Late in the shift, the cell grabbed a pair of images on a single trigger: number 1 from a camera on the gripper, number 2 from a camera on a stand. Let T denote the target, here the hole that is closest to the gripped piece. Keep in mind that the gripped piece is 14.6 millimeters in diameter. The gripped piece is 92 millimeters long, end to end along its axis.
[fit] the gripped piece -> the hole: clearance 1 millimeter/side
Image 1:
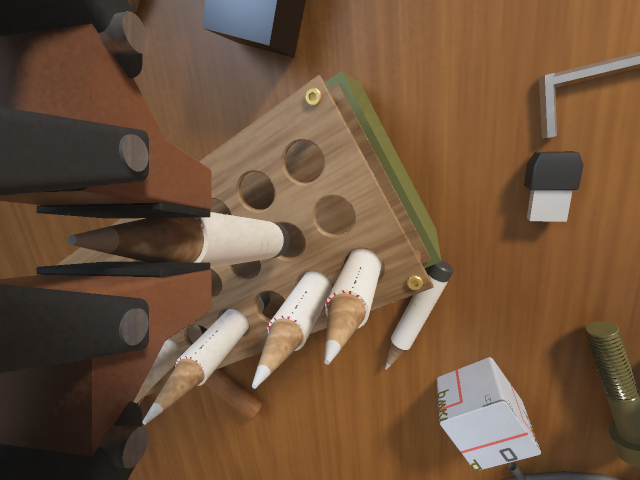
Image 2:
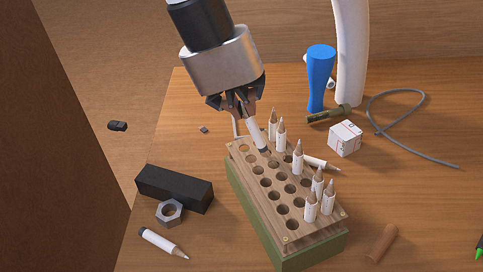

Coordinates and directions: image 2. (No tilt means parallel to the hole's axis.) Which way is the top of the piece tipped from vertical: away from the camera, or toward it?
away
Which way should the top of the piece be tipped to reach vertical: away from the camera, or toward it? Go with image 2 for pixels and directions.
toward
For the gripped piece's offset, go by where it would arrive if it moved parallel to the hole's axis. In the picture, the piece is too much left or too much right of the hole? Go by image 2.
Too much left
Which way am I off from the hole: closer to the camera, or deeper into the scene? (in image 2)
Closer to the camera.
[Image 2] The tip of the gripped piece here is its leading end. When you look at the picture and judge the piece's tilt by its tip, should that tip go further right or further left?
The tip should go further left.
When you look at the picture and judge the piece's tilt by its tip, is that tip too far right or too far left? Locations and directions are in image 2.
The tip is too far right.
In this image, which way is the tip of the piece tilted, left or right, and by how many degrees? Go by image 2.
Right, 18.5 degrees
